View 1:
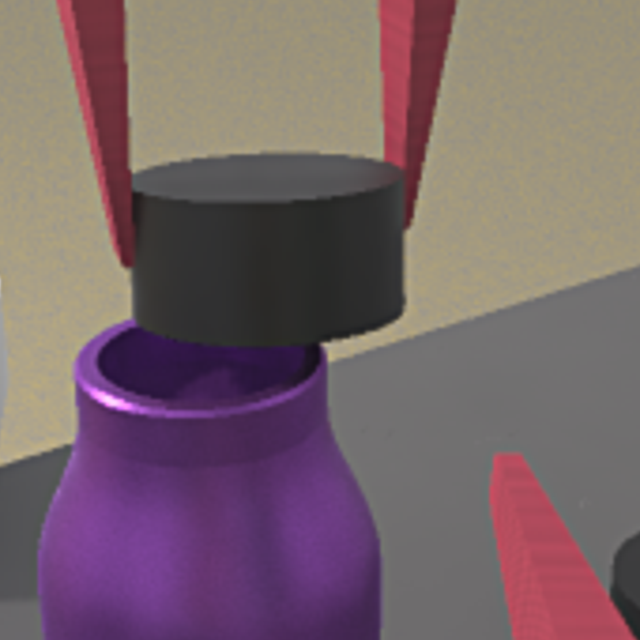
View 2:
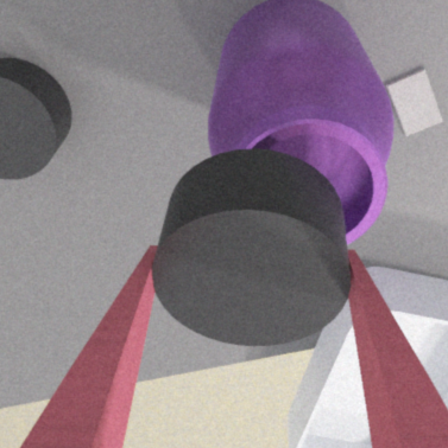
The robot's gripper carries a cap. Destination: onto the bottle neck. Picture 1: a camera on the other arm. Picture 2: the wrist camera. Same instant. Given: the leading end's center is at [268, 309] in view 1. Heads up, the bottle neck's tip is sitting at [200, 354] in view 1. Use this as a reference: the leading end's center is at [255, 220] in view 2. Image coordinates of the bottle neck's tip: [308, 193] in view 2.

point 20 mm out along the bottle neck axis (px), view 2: [313, 228]
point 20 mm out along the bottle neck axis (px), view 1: [196, 262]
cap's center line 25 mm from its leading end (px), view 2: [251, 277]
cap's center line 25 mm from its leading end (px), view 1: [265, 190]
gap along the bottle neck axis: 4.2 mm

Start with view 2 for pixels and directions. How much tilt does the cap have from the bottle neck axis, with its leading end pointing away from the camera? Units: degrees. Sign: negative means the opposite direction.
-8
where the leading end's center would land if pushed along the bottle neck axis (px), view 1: [269, 327]

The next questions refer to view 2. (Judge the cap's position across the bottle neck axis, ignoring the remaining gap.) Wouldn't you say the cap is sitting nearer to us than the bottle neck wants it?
No
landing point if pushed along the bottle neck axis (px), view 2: [255, 213]

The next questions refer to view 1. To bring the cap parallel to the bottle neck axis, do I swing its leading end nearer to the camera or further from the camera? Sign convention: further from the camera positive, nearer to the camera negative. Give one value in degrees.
8

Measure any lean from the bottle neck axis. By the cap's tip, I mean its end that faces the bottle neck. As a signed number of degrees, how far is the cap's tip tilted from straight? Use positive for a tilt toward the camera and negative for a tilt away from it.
+8°

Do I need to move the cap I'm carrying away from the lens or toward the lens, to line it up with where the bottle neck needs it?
I need to move it toward the lens.
